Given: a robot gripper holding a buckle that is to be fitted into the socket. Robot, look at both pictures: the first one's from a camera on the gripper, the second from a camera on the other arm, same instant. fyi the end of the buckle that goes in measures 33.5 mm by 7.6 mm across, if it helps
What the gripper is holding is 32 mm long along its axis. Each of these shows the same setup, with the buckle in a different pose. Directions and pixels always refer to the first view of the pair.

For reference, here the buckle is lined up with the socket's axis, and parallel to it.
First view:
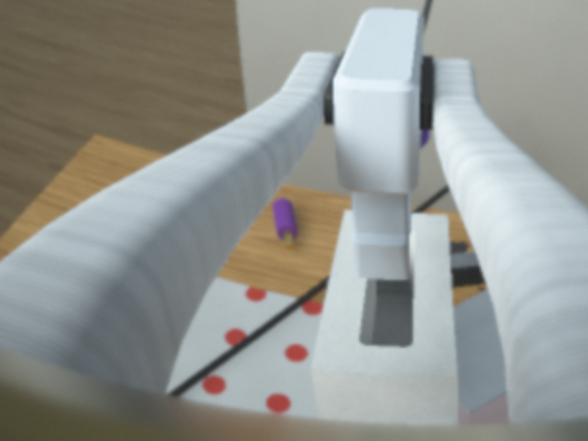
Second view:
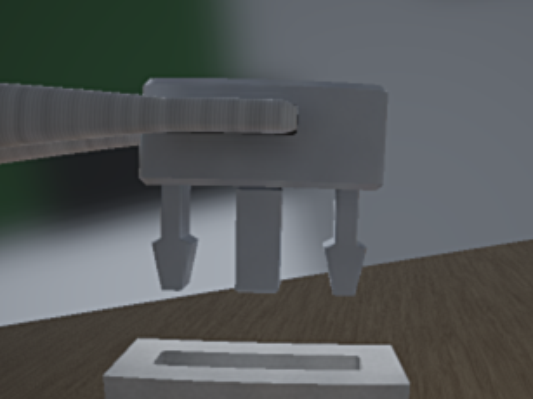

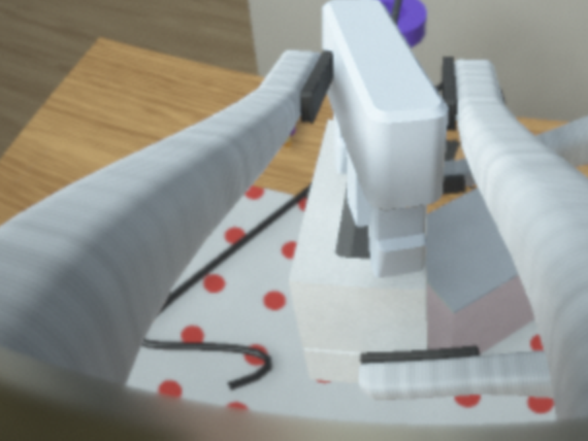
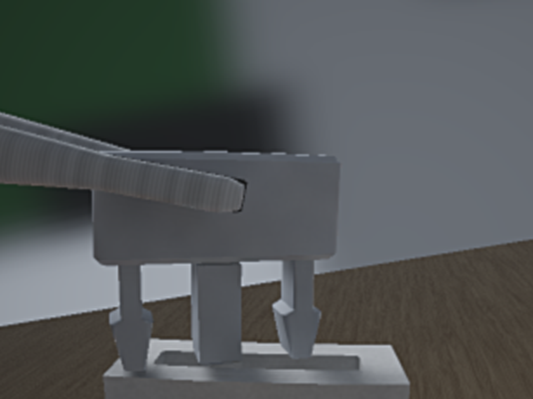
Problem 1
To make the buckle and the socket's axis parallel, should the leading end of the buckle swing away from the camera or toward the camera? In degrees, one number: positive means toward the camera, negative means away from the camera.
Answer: 0
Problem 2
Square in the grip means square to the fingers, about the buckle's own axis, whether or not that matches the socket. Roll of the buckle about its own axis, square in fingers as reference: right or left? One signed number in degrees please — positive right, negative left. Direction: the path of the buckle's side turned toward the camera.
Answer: 19
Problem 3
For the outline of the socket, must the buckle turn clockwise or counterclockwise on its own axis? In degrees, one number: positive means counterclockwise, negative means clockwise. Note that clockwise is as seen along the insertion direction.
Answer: -19
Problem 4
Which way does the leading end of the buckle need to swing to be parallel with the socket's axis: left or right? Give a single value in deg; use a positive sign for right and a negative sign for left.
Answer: 2
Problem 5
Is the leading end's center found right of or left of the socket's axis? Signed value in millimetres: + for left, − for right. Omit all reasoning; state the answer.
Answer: -0.9
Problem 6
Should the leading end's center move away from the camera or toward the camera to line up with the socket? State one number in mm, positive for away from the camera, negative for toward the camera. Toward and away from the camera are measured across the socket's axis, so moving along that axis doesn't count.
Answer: 6.8
